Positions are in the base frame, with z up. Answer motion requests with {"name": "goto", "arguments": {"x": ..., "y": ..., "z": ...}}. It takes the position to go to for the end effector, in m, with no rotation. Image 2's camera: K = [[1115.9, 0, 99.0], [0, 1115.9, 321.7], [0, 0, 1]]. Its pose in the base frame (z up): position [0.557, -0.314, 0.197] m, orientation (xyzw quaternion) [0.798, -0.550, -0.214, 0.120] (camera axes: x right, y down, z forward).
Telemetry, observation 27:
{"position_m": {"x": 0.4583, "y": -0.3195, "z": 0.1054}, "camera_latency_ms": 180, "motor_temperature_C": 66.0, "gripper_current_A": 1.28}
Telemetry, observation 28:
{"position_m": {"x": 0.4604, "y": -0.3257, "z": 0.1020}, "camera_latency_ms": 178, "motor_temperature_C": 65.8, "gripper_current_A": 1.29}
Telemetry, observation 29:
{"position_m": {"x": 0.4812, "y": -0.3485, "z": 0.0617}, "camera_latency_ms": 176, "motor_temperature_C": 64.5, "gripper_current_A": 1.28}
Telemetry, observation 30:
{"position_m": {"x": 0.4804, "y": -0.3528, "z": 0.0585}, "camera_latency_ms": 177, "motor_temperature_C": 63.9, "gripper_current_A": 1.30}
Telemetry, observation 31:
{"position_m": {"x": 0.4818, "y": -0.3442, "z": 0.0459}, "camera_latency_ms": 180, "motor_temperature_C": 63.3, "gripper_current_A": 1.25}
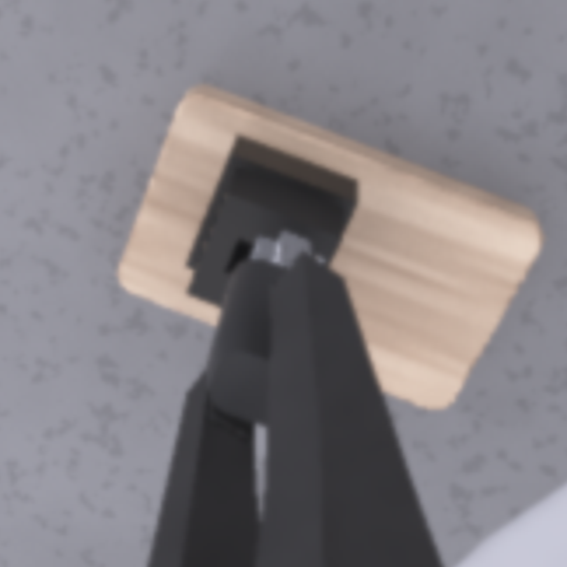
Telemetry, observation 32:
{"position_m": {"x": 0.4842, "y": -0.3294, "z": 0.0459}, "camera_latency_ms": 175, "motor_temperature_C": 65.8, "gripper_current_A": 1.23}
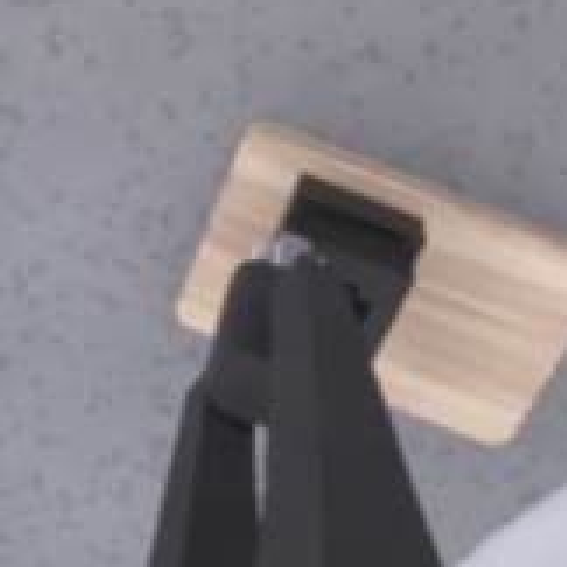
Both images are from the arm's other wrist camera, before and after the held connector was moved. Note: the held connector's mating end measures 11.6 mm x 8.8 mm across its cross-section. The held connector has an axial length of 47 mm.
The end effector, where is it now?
{"x": 0.4842, "y": -0.3294, "z": 0.0459}

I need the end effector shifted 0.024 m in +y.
{"name": "goto", "arguments": {"x": 0.4842, "y": -0.3054, "z": 0.0459}}

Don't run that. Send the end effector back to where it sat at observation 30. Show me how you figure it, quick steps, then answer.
Now at {"x": 0.4842, "y": -0.3294, "z": 0.0459}
Move by {"x": -0.0038, "y": -0.0234, "z": 0.0126}
x: 0.4842 - 0.0038 = 0.4804
y: -0.3294 - 0.0234 = -0.3528
z: 0.0459 + 0.0126 = 0.0585
Answer: {"name": "goto", "arguments": {"x": 0.4804, "y": -0.3528, "z": 0.0585}}

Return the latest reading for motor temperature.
65.8 C
